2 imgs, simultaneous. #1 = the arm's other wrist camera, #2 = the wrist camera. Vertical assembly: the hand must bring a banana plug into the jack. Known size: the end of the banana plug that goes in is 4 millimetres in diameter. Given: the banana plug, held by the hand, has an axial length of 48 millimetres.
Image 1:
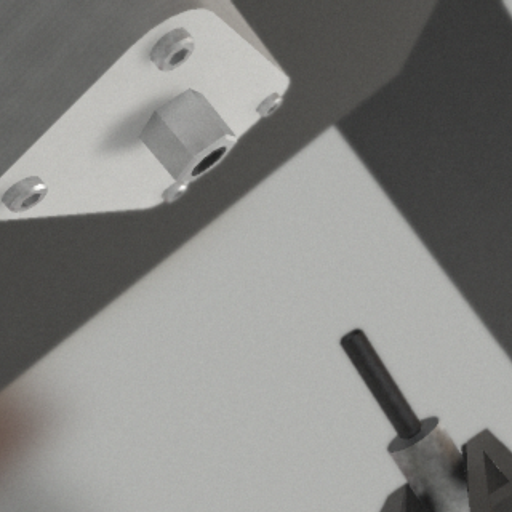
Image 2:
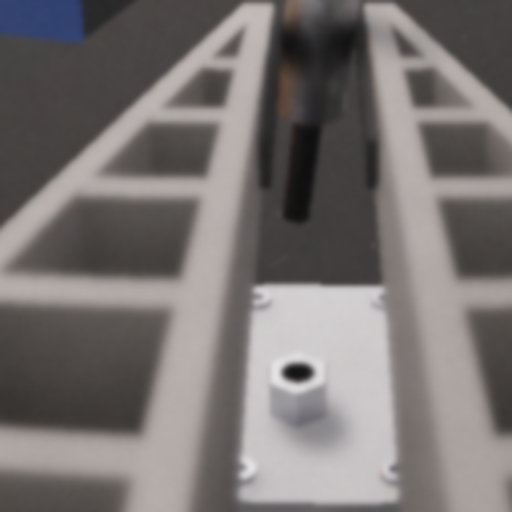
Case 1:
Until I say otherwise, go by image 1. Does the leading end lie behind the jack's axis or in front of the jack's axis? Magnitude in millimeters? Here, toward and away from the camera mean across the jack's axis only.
0.9 mm in front
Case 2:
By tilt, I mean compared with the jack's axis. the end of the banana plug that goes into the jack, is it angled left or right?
right
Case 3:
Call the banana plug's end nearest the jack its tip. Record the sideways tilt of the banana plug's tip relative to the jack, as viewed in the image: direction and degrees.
Right, 7°
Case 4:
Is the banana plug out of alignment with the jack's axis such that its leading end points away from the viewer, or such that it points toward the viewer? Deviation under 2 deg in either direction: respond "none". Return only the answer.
none
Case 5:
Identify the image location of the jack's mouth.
[209, 161]
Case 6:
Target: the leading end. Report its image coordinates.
[348, 333]
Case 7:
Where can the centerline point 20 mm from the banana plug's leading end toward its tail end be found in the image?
[419, 444]
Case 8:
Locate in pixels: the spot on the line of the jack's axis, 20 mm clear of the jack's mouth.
[306, 279]
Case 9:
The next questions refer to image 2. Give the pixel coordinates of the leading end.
[295, 218]
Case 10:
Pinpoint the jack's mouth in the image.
[297, 372]
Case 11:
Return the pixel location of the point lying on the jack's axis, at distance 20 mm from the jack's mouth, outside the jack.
[296, 270]
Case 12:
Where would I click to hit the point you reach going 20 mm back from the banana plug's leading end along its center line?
[311, 95]
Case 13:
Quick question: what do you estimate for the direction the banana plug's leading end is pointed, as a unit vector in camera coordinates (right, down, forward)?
[-0.12, 0.91, 0.40]
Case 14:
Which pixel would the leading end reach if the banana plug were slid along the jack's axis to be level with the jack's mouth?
[297, 376]
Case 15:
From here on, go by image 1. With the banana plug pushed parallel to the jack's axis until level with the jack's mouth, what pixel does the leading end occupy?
[206, 160]
